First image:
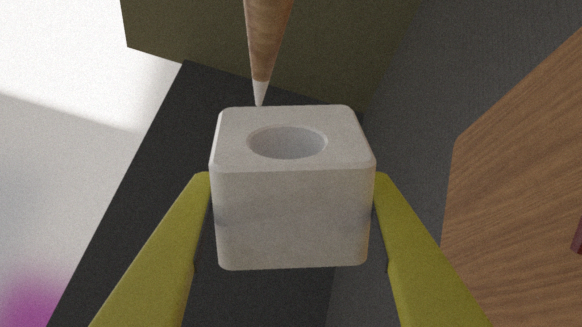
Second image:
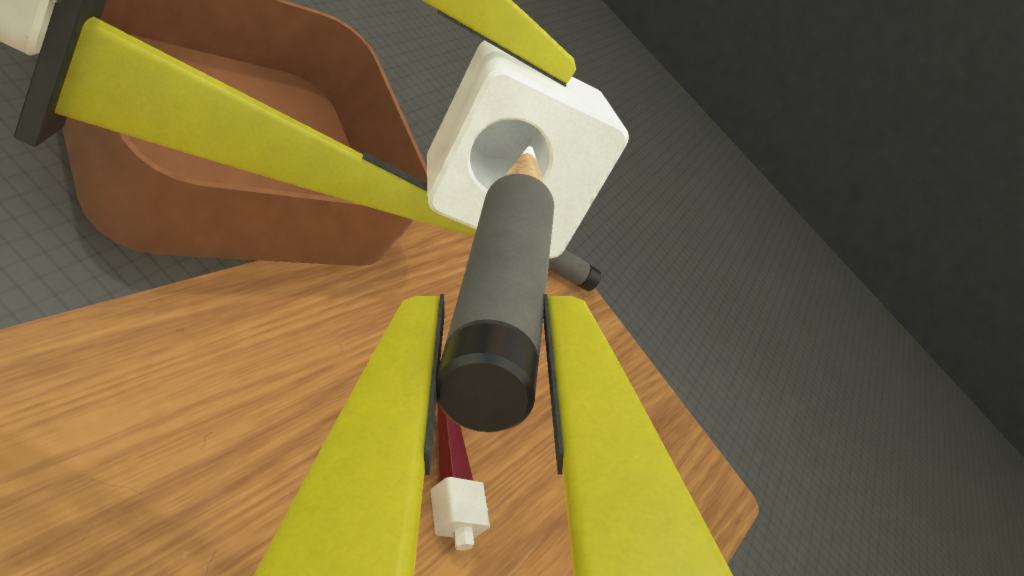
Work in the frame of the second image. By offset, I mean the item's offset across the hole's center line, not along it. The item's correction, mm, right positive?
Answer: -5.5 mm
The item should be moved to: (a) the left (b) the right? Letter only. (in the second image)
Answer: a
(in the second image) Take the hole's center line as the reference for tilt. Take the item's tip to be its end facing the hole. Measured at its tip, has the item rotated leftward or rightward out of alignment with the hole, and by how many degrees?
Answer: Rightward, 11°
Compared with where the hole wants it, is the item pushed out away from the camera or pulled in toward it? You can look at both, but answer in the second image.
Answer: Pulled in
